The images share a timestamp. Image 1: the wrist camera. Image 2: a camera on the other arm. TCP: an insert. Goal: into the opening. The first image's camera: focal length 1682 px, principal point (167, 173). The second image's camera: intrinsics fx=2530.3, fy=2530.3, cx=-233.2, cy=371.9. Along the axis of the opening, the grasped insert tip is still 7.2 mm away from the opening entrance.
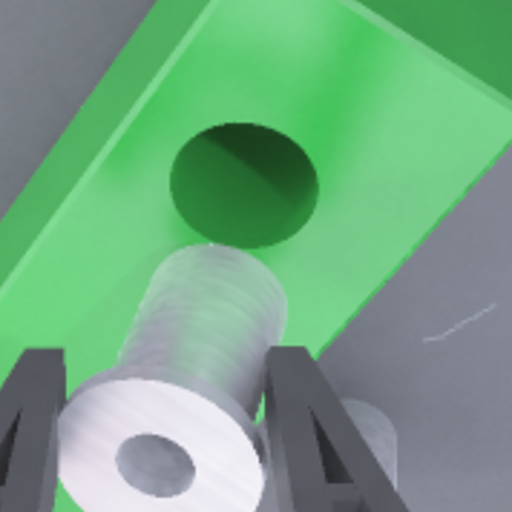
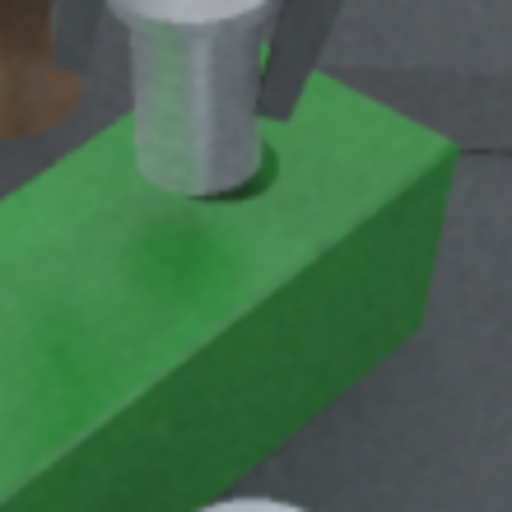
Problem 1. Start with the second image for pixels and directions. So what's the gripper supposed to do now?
Swing the insert's back end 7 degrees right, pivoting on its tip. Move the insert 1.8 mm right and 8.2 mm farther from the camera. Then guide it straight in.

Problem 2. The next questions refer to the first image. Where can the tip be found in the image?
(218, 302)

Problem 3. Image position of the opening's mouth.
(243, 187)

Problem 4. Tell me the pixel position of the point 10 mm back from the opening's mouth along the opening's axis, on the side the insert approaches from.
(233, 246)

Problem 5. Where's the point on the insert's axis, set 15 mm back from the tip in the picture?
(179, 403)

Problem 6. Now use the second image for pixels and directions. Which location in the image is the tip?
(199, 155)

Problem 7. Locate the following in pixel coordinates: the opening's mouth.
(215, 162)

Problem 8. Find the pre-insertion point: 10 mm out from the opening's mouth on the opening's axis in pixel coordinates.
(224, 89)

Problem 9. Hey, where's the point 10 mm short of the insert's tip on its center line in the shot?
(197, 78)

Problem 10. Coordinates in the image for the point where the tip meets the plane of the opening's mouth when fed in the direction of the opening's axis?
(192, 208)

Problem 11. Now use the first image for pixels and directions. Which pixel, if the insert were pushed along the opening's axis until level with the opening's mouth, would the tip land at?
(226, 258)
